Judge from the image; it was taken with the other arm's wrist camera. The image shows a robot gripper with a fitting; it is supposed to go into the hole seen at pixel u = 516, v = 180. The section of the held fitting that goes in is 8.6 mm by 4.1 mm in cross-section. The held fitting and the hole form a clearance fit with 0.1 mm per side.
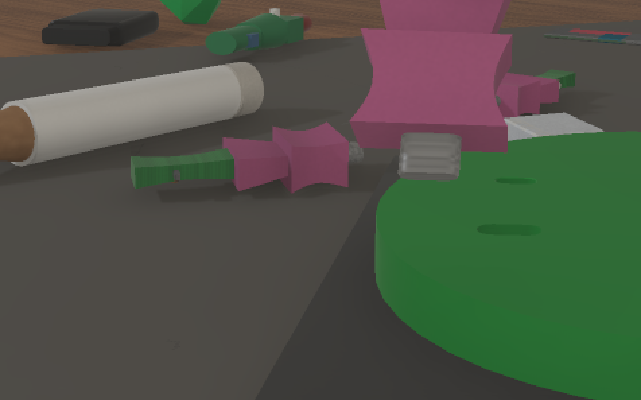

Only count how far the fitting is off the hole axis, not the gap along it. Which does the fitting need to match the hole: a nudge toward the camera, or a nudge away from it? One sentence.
It needs a nudge away from the camera.
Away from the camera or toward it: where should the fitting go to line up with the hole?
Away from it
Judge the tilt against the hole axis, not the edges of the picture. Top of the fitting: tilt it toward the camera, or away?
Toward
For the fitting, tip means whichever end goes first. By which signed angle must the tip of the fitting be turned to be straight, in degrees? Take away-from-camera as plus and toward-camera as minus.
+32.9°
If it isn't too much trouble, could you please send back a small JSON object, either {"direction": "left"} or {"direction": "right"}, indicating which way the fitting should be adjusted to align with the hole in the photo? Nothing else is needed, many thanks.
{"direction": "right"}
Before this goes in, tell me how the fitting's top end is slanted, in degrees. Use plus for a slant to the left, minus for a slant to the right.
-1.5°
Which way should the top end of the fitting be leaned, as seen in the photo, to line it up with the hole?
Left
